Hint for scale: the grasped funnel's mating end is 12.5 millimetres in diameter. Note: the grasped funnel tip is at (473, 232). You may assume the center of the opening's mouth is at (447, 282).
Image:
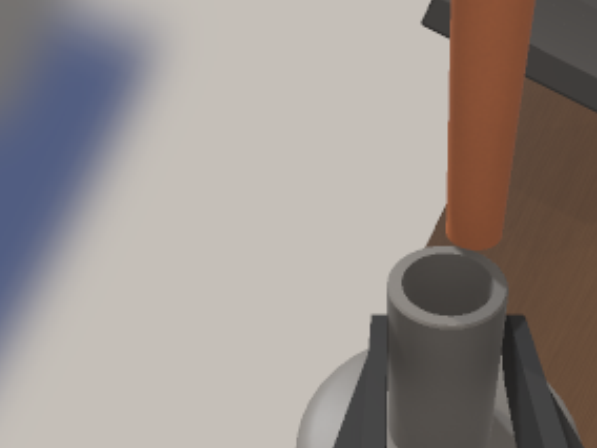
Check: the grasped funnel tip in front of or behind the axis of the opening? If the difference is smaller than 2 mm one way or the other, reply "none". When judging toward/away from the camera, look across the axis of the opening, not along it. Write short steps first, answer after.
Tip at (473, 232), opening at (447, 282)
Gap along the axis ≈ 1.0 mm
Pushed straight in, it lands at (473, 236)
Its miss has a component of 48.6 px away from the viewer
Scale that way ≈ 3.79 px/mm
Offset = 48.6 / 3.79 = 12.8 mm
Final answer: behind

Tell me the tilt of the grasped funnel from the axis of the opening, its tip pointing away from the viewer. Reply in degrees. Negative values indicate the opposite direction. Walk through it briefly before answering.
If it were straight, the grasped funnel would be seen about 52° from end-on
It's seen about 52° from end-on
Its rear end leans 52 - 52 = 0°
Final answer: 0

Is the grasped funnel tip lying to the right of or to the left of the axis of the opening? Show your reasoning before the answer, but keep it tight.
Tip at (473, 232), opening at (447, 282)
Gap along the axis ≈ 1.0 mm
Pushed straight in, it lands at (473, 236)
Its miss has a component of 22.7 px to the right
Scale that way ≈ 5.85 px/mm
Offset = 22.7 / 5.85 = 3.9 mm
Final answer: right

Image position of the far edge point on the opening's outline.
(450, 253)

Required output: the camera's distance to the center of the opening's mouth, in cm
11.8 cm

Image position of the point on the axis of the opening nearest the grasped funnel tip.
(447, 278)
